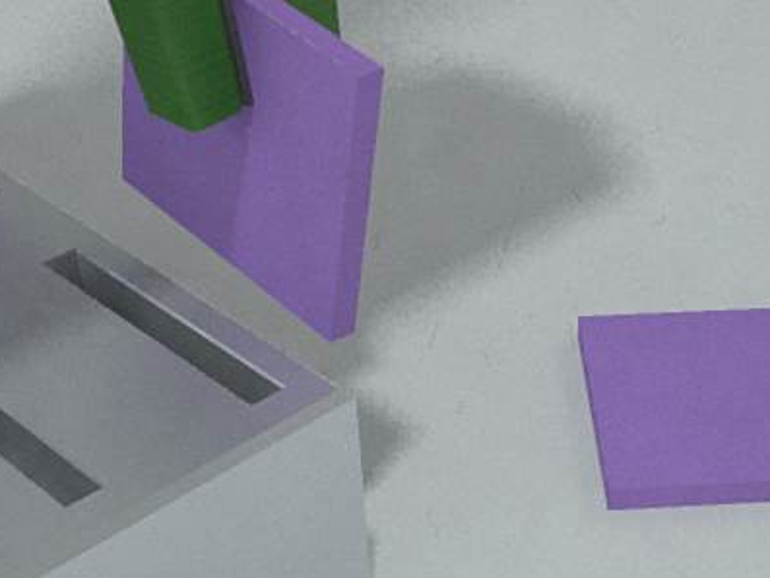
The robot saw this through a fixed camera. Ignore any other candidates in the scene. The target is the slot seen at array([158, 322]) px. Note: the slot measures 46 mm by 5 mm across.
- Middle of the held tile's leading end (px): (234, 254)
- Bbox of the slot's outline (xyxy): [44, 249, 282, 403]
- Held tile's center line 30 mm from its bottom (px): (244, 56)
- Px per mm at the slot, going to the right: 7.7
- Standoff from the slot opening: 4.7 mm
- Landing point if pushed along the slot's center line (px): (238, 283)

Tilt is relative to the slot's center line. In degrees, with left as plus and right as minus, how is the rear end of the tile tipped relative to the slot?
-8°

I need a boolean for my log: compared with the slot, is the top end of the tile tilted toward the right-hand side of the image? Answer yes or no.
yes

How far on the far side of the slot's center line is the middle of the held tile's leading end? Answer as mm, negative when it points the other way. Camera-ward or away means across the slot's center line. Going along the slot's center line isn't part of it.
7.0

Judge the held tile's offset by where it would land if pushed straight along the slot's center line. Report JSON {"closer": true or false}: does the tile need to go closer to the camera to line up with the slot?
{"closer": true}

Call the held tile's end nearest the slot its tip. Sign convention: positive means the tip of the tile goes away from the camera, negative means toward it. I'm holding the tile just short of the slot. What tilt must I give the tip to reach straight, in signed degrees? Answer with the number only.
-4
